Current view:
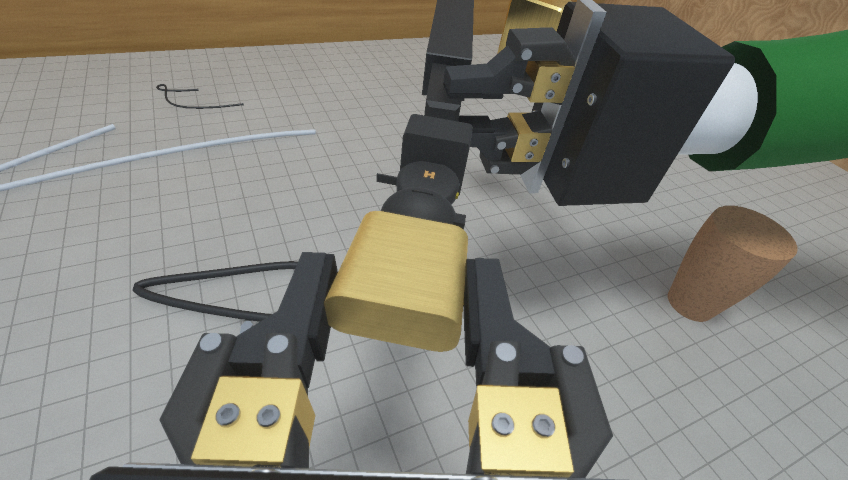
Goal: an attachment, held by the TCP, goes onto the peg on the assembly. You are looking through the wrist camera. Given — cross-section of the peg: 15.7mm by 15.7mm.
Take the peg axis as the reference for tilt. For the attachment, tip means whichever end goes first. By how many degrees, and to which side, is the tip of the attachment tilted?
4° to the right

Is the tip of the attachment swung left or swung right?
It's swung right.

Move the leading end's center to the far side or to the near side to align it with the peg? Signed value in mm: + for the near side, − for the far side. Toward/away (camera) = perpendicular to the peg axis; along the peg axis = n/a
-6.1

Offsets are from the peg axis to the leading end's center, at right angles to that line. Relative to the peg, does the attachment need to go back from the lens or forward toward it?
Back from the lens, 6.1 mm.

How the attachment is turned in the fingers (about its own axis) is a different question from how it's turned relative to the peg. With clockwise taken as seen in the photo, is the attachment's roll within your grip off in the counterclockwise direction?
No

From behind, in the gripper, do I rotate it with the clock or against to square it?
against

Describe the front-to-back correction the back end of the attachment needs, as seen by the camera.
Leaning away from the camera

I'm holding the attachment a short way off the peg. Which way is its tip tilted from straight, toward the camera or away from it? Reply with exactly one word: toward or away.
away

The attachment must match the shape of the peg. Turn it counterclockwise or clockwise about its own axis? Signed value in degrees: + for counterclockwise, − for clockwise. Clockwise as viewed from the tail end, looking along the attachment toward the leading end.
0

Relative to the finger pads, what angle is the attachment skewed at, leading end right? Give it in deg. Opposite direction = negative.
+8
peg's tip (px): (440, 120)
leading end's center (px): (437, 145)
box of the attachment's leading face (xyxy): [405, 112, 473, 176]
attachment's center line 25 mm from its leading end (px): (428, 182)
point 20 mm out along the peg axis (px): (437, 145)
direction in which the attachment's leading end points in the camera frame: [0.16, -0.67, 0.72]

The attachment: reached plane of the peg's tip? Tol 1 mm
no
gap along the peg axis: 29.8 mm
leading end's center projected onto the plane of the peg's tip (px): (442, 108)
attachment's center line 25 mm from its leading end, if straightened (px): (433, 185)
